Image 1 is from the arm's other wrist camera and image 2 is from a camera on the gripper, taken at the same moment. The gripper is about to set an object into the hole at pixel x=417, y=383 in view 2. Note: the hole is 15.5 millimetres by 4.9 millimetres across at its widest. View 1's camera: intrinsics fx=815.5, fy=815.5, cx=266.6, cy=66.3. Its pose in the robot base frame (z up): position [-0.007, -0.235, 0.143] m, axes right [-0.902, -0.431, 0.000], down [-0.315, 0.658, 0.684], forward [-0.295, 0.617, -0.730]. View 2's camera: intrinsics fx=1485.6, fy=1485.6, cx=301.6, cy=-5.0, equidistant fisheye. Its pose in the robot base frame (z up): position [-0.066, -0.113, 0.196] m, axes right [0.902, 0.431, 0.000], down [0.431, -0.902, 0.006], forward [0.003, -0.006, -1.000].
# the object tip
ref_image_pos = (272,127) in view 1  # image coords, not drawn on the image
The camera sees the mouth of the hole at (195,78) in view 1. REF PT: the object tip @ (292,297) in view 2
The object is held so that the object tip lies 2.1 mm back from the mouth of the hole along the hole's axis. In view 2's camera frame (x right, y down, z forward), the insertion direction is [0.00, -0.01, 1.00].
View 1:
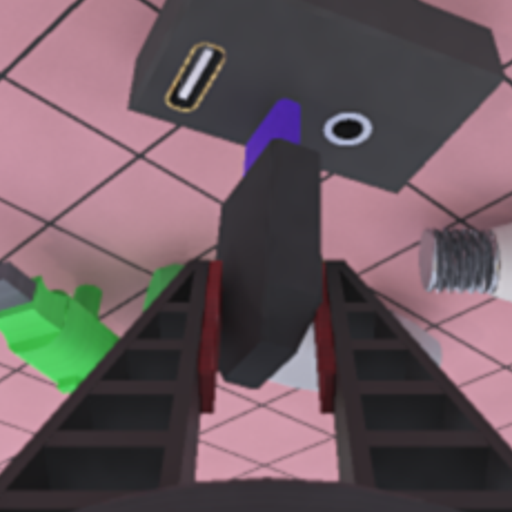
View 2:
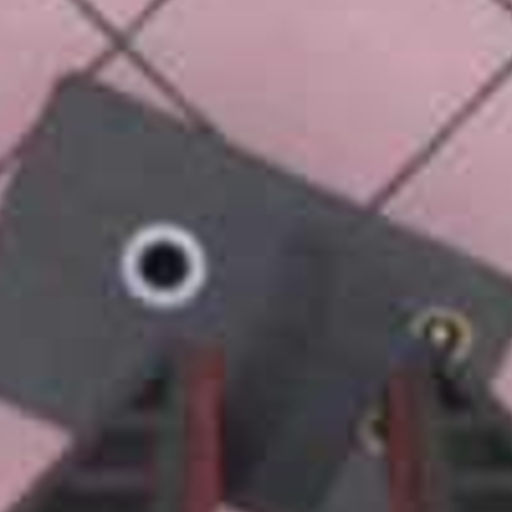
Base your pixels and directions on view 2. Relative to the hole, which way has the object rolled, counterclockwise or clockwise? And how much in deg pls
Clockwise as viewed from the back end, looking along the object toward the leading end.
clockwise, 1 degree
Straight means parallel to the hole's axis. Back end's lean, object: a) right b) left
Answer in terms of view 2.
a
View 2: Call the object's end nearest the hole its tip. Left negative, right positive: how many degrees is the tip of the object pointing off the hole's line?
-3°
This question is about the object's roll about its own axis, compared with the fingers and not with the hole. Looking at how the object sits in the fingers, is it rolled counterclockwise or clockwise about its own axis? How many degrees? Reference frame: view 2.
clockwise, 27 degrees
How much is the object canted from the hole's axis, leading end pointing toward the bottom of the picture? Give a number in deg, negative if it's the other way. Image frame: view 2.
-1
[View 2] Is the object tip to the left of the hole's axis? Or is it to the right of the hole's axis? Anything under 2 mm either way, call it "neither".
left
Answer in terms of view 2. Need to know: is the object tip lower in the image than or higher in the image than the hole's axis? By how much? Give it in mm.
higher, 9.7 mm
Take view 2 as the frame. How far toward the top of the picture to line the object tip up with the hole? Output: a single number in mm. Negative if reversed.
-9.7
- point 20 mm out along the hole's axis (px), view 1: (186,172)
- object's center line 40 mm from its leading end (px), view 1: (260,340)
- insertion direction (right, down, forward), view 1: [0.00, -0.68, 0.73]
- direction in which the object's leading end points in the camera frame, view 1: [0.04, -0.67, 0.74]
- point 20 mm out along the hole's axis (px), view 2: (433,440)
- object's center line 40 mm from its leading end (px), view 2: (313,416)
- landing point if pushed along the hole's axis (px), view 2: (293,293)
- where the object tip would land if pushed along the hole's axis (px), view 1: (272,118)
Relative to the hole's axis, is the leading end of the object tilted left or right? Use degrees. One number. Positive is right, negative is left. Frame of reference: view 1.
3
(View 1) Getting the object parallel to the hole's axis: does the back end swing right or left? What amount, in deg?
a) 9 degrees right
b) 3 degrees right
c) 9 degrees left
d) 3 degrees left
b
